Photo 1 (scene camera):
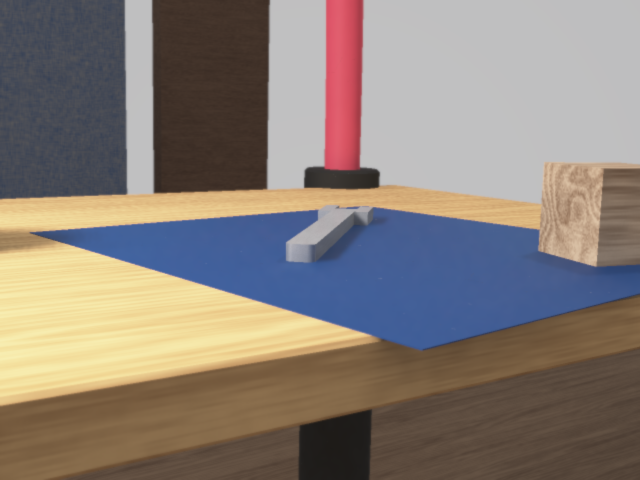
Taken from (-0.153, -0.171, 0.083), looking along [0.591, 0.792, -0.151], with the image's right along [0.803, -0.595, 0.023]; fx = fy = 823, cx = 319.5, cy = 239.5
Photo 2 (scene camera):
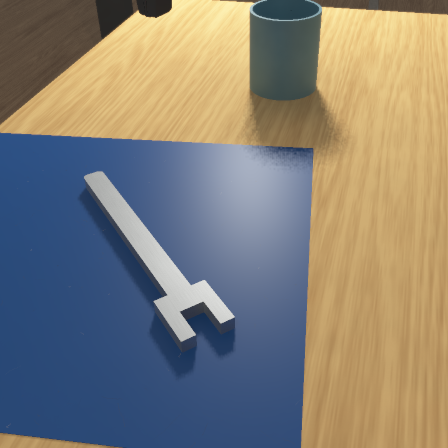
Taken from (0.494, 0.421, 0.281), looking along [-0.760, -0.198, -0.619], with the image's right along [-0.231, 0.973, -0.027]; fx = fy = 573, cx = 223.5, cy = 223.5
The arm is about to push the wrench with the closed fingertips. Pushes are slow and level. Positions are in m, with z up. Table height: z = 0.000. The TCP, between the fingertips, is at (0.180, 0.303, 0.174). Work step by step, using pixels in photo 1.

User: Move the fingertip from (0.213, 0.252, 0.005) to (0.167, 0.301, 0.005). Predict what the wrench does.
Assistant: Center of mass: (331, 227)
Path: (379, 231) to (283, 226)
Looking along the push, its line passes 0.010 m left of the center of mass.
Pushing on the left turns it clockwise.
Answer: It slides, and turns clockwise by about 25° (seen from above).
